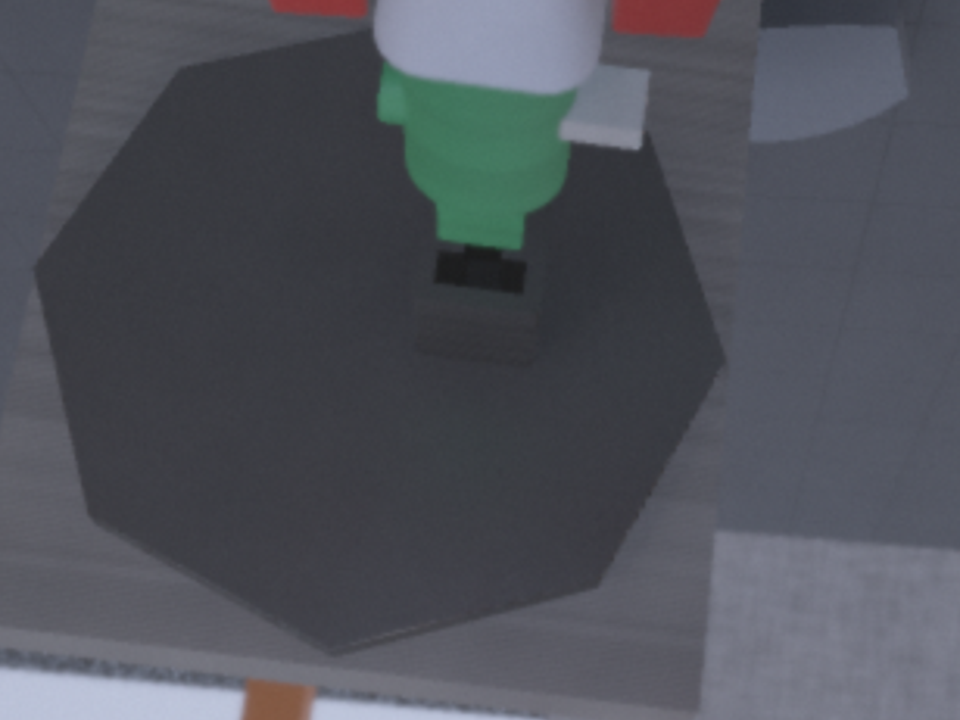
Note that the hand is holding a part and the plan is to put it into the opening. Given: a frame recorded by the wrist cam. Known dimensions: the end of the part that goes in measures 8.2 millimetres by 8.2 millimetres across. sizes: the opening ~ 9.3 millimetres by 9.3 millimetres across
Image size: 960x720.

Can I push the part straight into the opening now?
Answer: Yes. It's lined up and straight, so push it straight in.
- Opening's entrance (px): (483, 248)
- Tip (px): (483, 224)
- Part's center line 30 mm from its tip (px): (491, 40)
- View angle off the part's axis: 29°
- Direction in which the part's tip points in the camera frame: [-0.07, 0.26, 0.96]
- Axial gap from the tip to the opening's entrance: 5.6 mm
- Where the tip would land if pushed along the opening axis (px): (482, 250)
